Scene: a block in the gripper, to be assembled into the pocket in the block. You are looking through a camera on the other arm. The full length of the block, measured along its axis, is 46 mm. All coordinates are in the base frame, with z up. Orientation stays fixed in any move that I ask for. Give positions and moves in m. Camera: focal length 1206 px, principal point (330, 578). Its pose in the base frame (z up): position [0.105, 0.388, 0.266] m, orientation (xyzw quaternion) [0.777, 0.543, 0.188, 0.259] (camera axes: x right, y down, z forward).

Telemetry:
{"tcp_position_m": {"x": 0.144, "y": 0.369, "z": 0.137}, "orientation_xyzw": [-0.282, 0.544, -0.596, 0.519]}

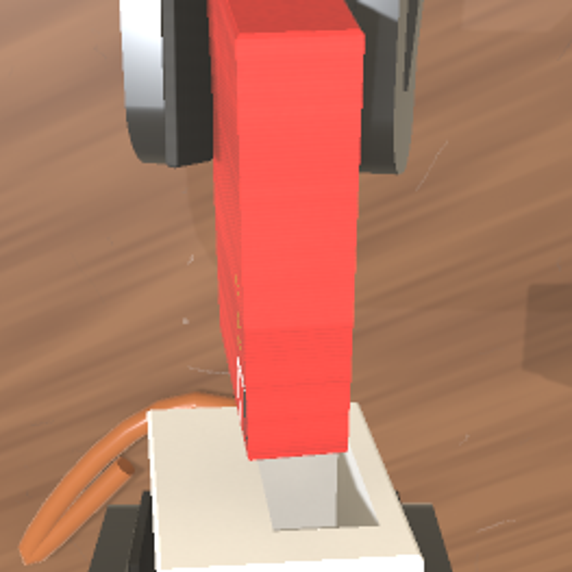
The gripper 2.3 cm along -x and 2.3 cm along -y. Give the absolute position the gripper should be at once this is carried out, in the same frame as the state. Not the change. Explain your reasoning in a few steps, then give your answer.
Now at {"x": 0.144, "y": 0.369, "z": 0.137}
Move by {"x": -0.023, "y": -0.023, "z": 0.000}
x: 0.144 - 0.023 = 0.121
y: 0.369 - 0.023 = 0.346
z: 0.137 + 0.000 = 0.137
=> {"x": 0.121, "y": 0.346, "z": 0.137}
